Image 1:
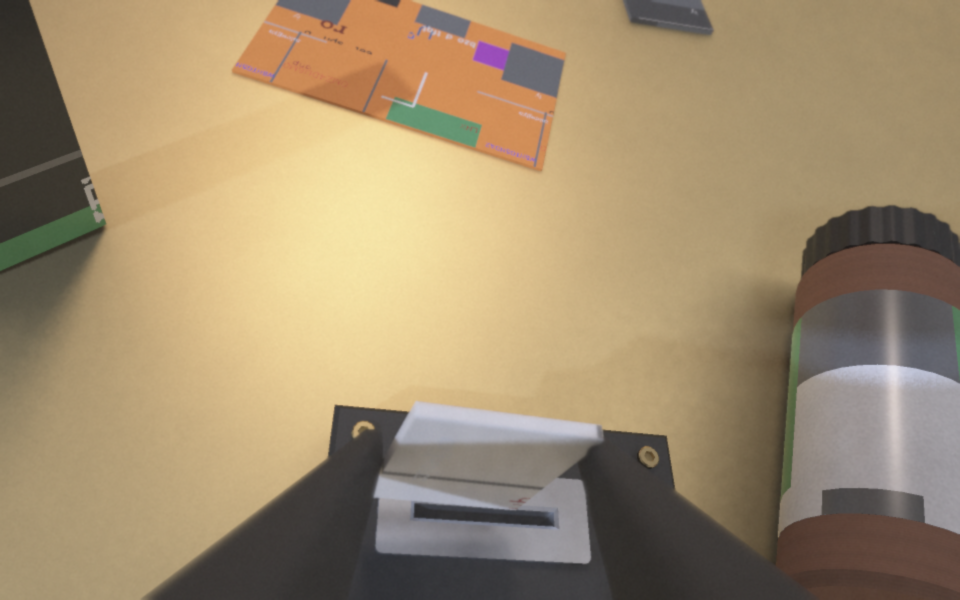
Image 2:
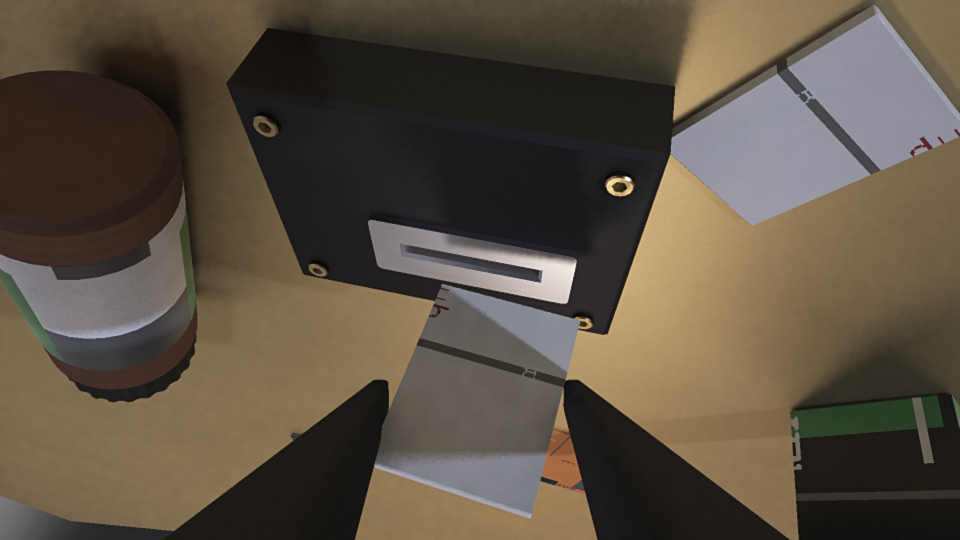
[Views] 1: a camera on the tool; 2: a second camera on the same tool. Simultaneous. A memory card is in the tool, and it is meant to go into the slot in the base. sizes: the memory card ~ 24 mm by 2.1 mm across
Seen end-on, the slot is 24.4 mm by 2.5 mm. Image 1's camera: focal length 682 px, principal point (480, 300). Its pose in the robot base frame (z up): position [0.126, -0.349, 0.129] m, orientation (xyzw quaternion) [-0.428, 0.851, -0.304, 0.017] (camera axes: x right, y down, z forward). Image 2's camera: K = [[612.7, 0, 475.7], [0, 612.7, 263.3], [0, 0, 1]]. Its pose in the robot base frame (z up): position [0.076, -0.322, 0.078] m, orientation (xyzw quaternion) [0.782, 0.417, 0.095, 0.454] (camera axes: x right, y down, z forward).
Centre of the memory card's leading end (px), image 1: (443, 497)
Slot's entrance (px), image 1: (486, 513)
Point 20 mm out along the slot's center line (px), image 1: (519, 475)
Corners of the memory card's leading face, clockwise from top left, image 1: (369, 483), (515, 497), (515, 510), (367, 497)
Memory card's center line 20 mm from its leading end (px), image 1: (482, 454)
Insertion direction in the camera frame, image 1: [-0.23, 0.53, 0.81]
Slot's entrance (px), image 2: (470, 263)
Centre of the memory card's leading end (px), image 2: (509, 304)
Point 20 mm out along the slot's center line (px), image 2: (440, 362)
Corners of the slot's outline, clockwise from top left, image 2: (403, 246), (538, 272), (537, 280), (404, 254)
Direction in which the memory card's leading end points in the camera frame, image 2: [0.30, -0.77, 0.56]
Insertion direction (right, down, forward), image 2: [0.23, -0.79, 0.57]
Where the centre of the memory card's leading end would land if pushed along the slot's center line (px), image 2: (517, 272)
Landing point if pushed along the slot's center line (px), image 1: (436, 509)
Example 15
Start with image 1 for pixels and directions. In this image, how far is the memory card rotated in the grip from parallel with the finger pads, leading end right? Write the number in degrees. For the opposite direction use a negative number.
-18
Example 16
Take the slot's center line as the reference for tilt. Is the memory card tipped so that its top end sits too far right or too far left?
right
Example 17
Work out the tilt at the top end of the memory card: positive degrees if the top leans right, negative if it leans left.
+4°
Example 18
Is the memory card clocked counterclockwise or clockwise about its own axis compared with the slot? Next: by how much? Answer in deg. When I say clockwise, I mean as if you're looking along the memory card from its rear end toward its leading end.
0°
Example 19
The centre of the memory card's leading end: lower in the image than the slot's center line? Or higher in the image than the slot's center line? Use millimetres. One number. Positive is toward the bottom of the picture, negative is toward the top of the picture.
-0.2
